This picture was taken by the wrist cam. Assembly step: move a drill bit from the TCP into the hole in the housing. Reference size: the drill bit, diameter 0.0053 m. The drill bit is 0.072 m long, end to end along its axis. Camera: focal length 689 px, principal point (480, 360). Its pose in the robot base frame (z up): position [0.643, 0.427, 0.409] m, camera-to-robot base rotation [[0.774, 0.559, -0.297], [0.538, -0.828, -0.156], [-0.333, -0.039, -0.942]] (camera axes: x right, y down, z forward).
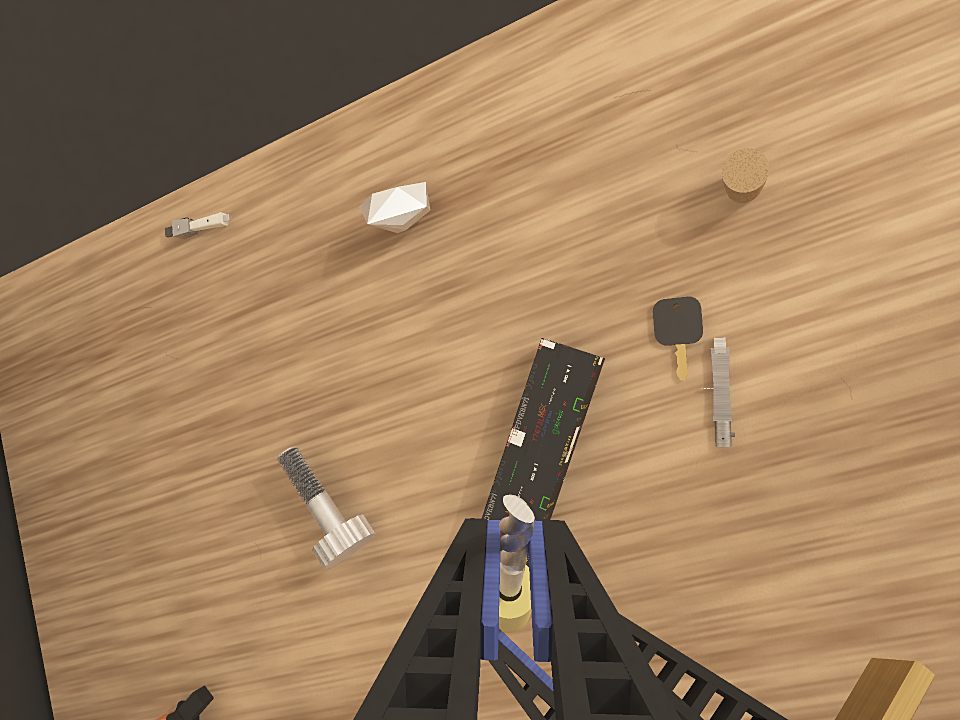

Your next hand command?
It's lined up and straight, so slide it straight in.
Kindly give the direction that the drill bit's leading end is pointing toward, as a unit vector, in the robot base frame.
[-0.01, -0.49, -0.87]
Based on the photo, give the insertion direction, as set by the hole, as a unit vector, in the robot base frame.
[0.00, -0.49, -0.87]
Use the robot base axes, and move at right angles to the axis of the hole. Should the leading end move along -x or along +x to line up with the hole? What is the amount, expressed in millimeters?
0.0 mm
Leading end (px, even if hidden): (509, 585)
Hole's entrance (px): (509, 588)
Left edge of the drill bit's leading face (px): (500, 585)
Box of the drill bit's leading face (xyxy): [500, 575, 518, 594]
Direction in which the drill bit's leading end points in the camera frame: [0.02, 0.44, 0.90]
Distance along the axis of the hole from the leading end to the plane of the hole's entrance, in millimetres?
Hard to tell when looking along the axis: probably 0 to 14 mm. A look from the side would settle it.
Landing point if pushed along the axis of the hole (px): (509, 588)
